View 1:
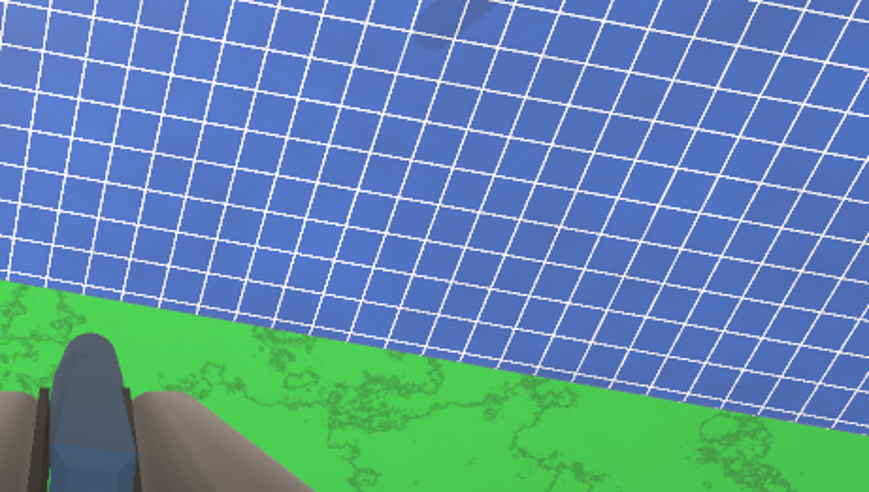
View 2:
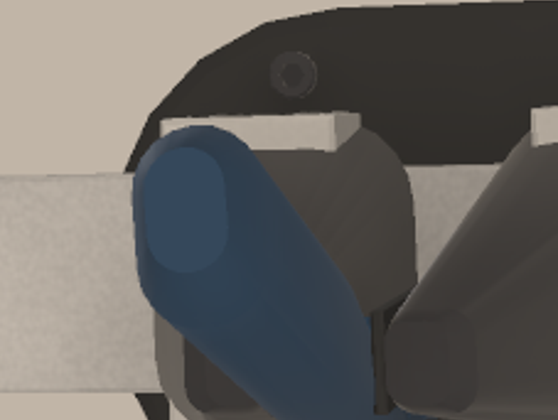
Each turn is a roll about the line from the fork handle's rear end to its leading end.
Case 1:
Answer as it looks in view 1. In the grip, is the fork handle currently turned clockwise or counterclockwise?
Clockwise

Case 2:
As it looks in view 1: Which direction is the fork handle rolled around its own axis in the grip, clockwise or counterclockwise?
Clockwise

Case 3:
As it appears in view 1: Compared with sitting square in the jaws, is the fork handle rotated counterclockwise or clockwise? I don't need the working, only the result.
Clockwise
